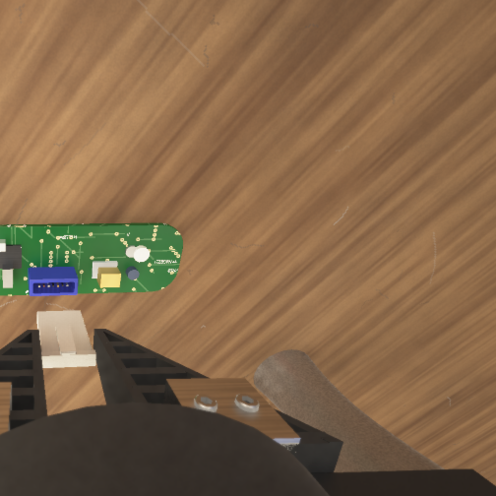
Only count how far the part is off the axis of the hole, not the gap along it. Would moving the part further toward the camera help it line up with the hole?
Yes
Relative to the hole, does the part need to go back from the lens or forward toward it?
Forward toward the lens, 3.7 mm.
